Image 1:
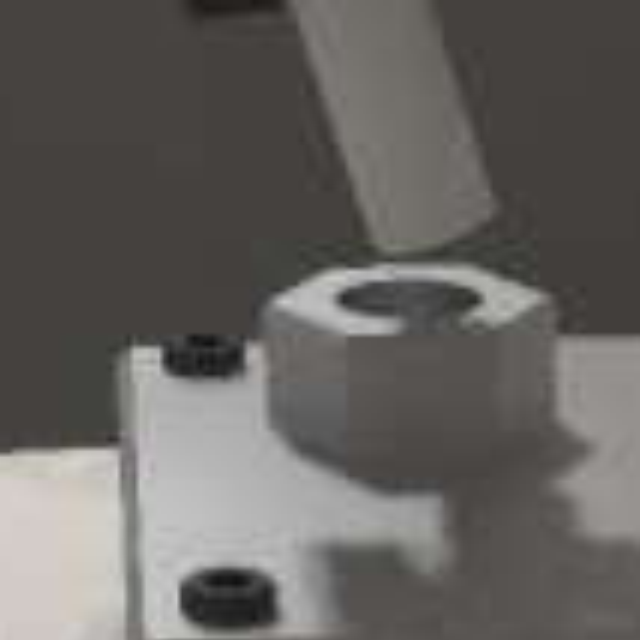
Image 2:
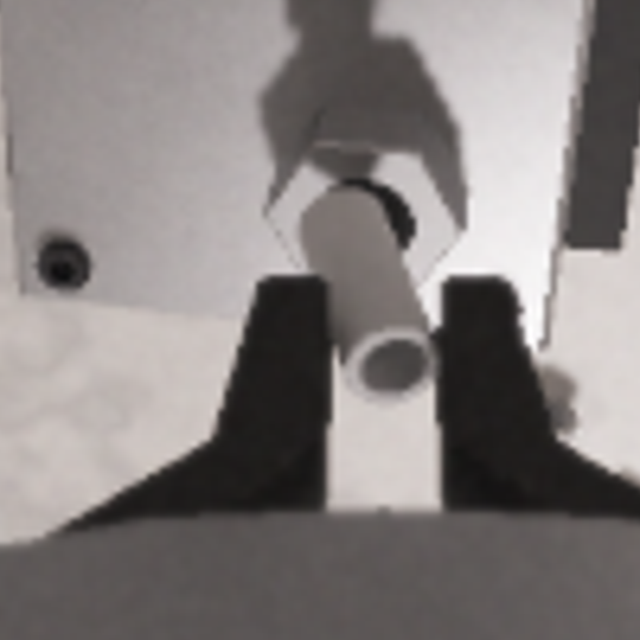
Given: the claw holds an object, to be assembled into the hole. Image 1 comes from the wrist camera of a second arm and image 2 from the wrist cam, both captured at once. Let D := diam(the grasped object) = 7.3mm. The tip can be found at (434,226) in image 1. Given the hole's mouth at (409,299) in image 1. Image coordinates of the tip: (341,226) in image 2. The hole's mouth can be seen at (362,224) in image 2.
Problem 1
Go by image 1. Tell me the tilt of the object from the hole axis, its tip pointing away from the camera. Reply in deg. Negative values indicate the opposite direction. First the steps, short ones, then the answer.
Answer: If it were straight, the object would be seen about 76° from end-on
It's seen about 74° from end-on
Its back end leans 76 - 74 = 2° towards the camera, so its tip points away from the camera
=> 2
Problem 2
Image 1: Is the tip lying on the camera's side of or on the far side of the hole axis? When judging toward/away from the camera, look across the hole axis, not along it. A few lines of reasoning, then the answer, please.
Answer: Image 1: tip at (434,226), hole at (409,299)
Image 2: tip at (341,226), hole at (362,224)
Let g be the gap along the axis, d the offset away from image 1's camera, and s the offset to the right in image 1
s ≈ 1.5 mm
In image 1 it looks 4.0 mm out along the axis: 0.97 g + 0.26 d = 4.0
In image 2 it looks 0.6 mm out along the axis: 0.55 g + 0.84 d + 0.04 s = 0.6
Solving: g = 4.8 mm, d = -2.5 mm
=> camera's side
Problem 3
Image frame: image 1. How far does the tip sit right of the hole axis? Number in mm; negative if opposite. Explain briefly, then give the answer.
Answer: Tip at (434,226), hole at (409,299)
Gap along the axis ≈ 4.9 mm
Pushed straight in, it lands at (435,311)
Its miss has a component of 26.1 px right
Scale that way ≈ 16.87 px/mm
Offset = 26.1 / 16.87 = 1.5 mm
=> 1.5
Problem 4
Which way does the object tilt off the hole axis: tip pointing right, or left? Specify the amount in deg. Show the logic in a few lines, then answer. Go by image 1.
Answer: Tip at (434,226)
10 mm back along its center line: (378,57)
If it were straight, that would be at (432,46)
The difference has a component of 54.4 px left
At about 17.64 px/mm, that's 54.4 / 17.64 = 3.1 mm
Its back end leans asin(3.1 / 10) = 18° that way, so its tip points right
=> right, 18°
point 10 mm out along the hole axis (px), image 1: (406,125)
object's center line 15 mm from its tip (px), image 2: (381,333)
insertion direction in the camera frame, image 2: [0.10, -0.52, 0.85]
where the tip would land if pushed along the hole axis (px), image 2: (348,195)
